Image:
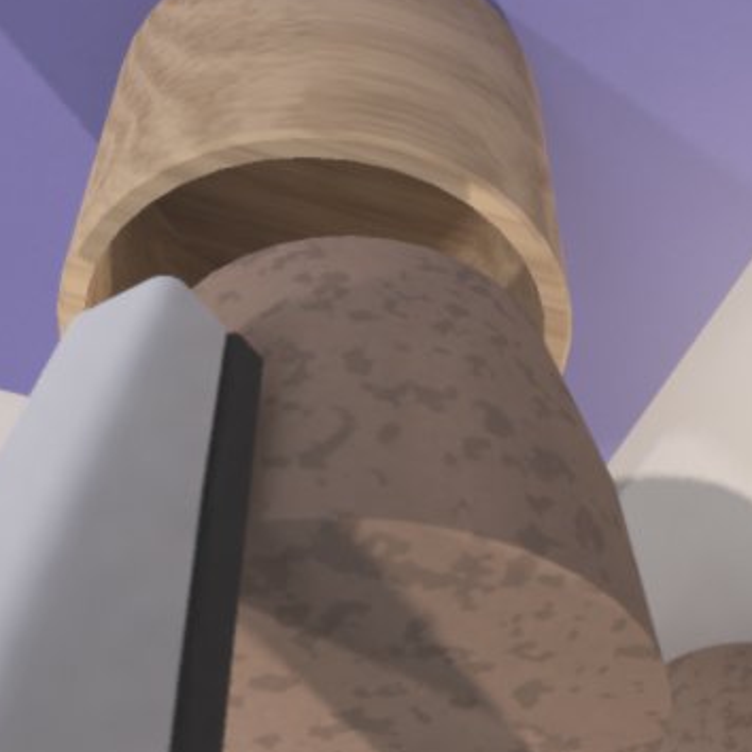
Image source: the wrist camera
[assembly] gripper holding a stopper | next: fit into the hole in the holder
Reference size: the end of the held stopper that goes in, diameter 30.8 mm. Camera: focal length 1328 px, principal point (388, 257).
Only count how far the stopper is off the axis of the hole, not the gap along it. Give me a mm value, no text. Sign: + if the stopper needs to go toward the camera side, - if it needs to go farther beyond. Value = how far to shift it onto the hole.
-3
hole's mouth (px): (315, 344)
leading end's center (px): (351, 391)
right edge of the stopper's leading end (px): (550, 400)
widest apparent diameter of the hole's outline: 461 px
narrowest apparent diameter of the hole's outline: 333 px
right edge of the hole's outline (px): (542, 353)
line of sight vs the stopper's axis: 46°
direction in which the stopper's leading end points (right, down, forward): [0.00, -0.64, 0.77]
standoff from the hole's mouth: 7 mm
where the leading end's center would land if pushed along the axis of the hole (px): (353, 312)
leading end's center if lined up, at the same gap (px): (310, 424)
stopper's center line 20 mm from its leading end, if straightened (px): (342, 670)
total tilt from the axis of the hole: 0°
